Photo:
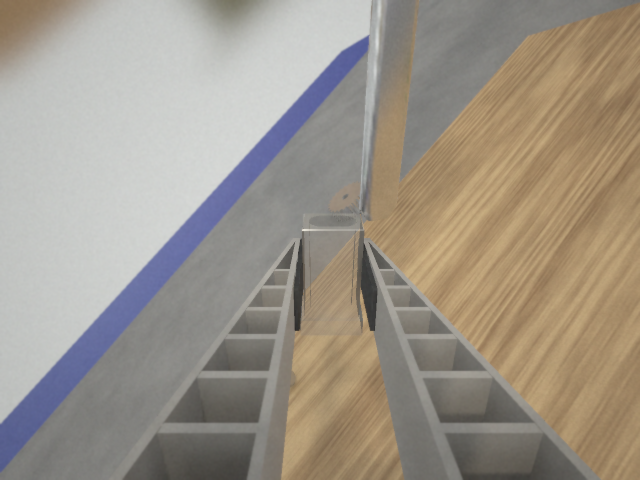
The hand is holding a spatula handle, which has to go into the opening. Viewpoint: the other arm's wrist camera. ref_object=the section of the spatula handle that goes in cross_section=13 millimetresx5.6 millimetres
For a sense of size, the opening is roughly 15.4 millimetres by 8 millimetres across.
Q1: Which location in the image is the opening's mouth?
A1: x=332, y=220
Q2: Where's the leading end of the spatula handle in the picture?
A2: x=377, y=217
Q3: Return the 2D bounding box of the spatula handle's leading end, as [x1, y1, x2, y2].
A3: [365, 214, 387, 221]
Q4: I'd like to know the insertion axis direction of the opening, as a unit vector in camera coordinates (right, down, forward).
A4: [0.00, 0.87, 0.49]
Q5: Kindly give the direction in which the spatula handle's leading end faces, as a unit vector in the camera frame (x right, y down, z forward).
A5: [0.00, 0.87, 0.49]
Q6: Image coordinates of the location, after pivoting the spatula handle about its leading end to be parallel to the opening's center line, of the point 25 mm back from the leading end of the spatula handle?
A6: x=383, y=141
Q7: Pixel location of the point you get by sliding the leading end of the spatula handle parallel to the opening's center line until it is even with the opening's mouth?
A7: x=376, y=218
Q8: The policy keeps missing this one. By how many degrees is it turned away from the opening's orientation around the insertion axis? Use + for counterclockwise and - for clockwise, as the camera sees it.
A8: 23.0°
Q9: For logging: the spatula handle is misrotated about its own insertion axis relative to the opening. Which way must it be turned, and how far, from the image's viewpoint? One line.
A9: clockwise 23.0 degrees
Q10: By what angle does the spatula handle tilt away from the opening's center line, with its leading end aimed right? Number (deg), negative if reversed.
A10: 0.0
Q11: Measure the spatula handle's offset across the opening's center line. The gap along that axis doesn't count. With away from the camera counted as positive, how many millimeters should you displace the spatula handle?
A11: -3.6 mm
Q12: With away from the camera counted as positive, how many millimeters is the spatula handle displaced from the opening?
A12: 3.6 mm
